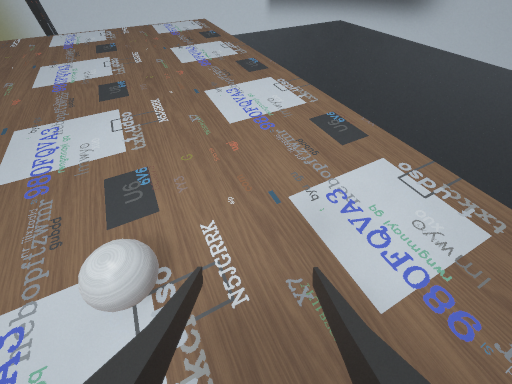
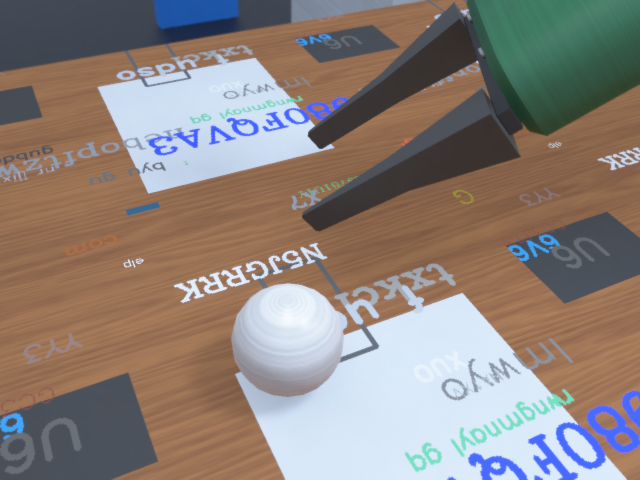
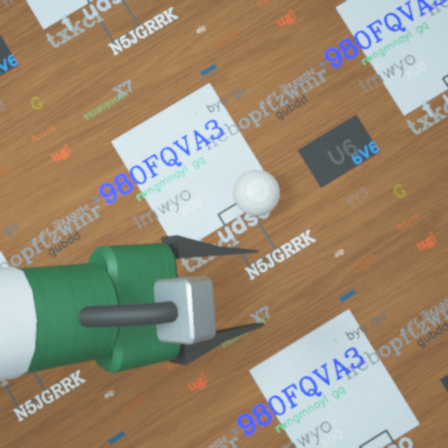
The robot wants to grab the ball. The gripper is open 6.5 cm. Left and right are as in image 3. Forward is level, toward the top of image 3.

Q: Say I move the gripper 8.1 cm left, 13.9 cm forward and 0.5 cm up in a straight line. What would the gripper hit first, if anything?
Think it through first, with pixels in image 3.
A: Path of the gripper's tip: [257, 287] to [171, 139]
Height above the table: 3.6 cm to 4.1 cm
Nothing is in the way.
Answer: Nothing
